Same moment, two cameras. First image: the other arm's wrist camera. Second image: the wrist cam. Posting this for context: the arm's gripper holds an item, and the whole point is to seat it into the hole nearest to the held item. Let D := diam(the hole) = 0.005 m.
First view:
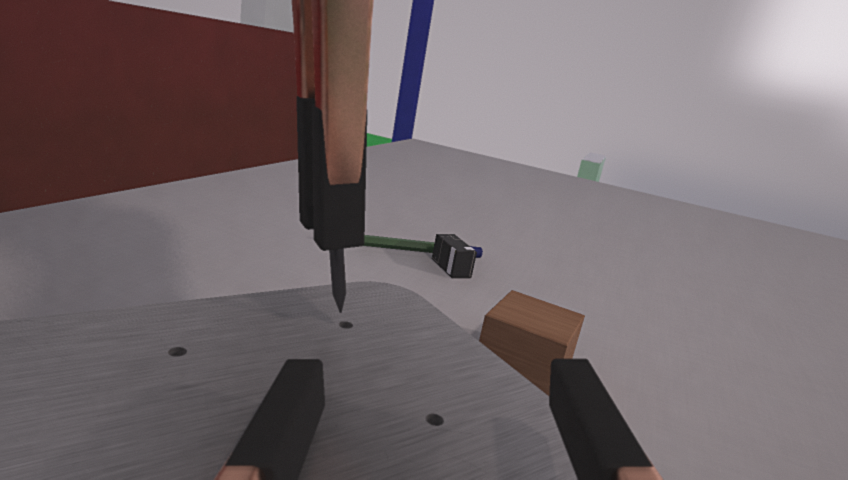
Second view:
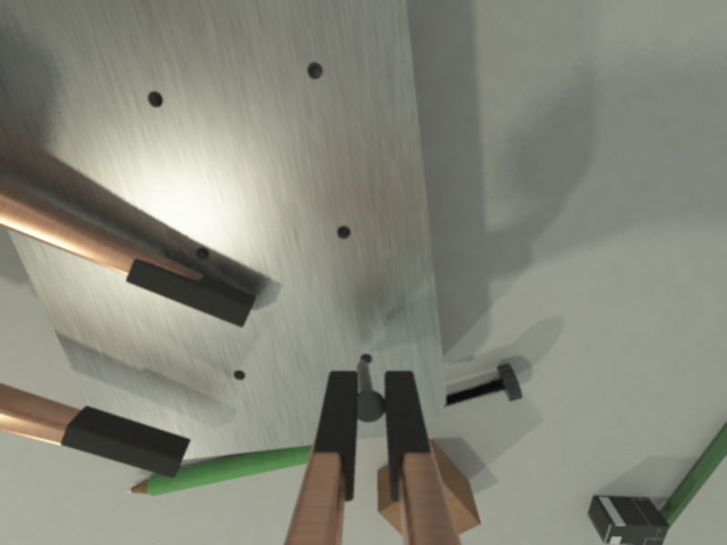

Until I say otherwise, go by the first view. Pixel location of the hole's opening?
(345,324)

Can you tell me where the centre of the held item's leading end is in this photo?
(340,312)

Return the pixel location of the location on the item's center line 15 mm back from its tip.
(337,270)

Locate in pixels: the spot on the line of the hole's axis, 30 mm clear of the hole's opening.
(356,243)

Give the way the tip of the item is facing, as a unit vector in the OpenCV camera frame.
[0.01, 0.95, 0.32]

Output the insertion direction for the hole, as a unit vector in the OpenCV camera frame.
[-0.17, 0.93, 0.32]

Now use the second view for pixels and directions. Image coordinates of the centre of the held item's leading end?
(361,360)

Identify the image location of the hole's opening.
(366,358)

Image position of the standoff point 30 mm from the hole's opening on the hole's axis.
(365,405)

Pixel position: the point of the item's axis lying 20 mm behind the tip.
(365,382)

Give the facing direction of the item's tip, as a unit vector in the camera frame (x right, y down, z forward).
[-0.06, -0.20, 0.98]

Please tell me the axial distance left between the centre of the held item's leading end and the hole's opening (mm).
5.9

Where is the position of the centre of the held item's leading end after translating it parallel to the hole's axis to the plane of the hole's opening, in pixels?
(361,352)

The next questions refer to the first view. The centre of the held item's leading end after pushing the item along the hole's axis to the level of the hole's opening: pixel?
(338,328)

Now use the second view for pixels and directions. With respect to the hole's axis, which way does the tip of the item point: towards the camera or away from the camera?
away

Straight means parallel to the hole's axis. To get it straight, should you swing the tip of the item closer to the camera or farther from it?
closer

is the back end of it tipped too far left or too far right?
right

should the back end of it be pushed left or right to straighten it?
left

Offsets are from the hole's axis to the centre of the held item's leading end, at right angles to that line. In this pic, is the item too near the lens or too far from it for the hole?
Too near

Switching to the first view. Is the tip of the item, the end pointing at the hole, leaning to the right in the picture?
Yes
